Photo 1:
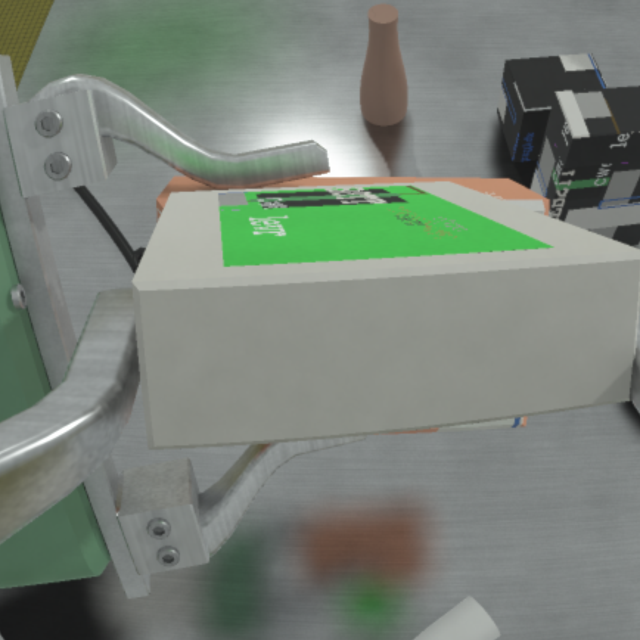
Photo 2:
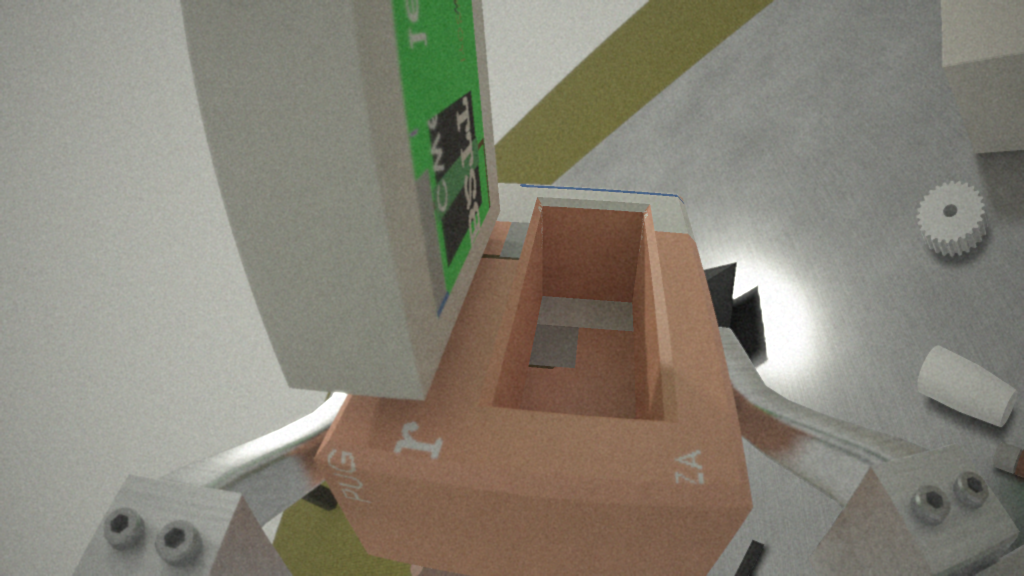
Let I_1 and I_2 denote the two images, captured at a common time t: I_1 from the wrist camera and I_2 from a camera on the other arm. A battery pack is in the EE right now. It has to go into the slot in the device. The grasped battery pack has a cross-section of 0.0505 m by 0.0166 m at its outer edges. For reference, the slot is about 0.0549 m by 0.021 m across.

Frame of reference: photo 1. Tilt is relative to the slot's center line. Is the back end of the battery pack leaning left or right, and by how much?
Right, 5.1°
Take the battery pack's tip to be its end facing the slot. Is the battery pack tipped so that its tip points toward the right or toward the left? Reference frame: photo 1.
Its tip points toward the left.
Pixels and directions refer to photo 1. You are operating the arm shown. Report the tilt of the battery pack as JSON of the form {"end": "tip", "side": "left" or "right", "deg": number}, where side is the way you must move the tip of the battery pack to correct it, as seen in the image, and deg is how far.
{"end": "tip", "side": "right", "deg": 5.1}
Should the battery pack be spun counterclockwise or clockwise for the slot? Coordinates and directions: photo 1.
Clockwise
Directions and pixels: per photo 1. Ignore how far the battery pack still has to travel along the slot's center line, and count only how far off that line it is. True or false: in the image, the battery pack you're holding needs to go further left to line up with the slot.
False
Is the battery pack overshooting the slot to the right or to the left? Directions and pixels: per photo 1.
left
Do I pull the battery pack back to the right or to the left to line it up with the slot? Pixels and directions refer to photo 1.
right
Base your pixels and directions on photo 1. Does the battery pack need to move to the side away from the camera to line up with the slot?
Yes
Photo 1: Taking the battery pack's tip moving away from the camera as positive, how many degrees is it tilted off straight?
1.8°
